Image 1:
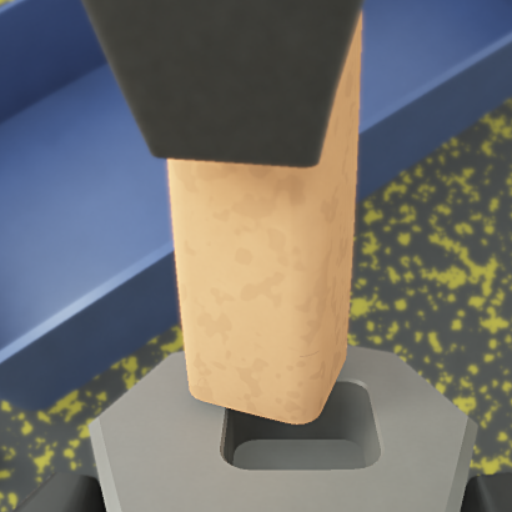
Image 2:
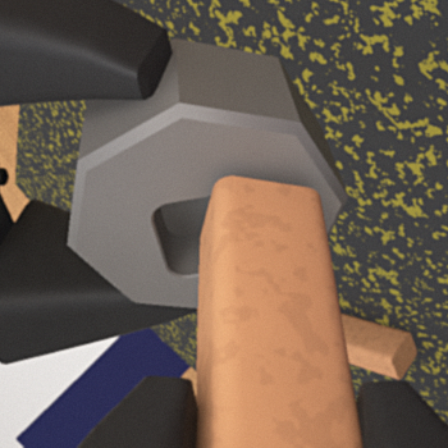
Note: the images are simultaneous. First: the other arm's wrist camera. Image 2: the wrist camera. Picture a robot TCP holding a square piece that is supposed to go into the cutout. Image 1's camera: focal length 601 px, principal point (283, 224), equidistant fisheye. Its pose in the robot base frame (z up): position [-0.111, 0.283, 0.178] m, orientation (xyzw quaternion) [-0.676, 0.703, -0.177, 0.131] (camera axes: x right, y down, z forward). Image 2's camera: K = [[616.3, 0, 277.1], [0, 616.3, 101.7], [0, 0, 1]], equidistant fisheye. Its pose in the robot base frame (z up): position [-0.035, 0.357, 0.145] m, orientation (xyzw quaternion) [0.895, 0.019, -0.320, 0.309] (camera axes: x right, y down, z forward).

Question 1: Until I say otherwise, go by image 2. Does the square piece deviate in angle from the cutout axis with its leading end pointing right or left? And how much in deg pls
Right, 6°
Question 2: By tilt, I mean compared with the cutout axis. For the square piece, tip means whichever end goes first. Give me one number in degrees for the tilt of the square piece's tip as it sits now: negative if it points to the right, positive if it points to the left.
-6°
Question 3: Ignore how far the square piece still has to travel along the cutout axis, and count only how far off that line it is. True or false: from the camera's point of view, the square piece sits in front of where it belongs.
True
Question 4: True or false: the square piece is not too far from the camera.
True
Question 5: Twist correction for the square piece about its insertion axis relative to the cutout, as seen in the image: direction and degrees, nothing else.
counterclockwise 20°
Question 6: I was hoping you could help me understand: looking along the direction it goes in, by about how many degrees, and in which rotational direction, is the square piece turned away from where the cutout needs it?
20° clockwise
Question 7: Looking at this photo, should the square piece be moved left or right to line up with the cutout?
It should be moved left.
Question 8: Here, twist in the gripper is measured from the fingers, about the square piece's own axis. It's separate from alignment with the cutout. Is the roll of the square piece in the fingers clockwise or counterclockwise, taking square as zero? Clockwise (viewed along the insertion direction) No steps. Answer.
Clockwise
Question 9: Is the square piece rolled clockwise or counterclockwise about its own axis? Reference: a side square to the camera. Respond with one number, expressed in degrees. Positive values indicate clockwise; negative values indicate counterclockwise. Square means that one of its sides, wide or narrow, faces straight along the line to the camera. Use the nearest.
16
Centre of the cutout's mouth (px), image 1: (301, 419)
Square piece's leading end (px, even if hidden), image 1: (270, 373)
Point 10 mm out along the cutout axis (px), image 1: (302, 355)
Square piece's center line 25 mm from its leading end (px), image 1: (267, 214)
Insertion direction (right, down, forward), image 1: [0.00, 0.95, 0.32]
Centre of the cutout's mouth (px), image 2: (213, 237)
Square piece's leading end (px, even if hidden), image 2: (258, 219)
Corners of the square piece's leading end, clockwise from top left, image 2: (219, 173), (321, 190), (293, 258), (200, 245)
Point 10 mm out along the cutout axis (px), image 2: (218, 277)
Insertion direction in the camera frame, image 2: [-0.17, -0.54, 0.82]
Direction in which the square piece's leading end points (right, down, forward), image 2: [-0.07, -0.56, 0.83]
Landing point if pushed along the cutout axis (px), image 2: (257, 212)
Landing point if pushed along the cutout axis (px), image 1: (270, 383)
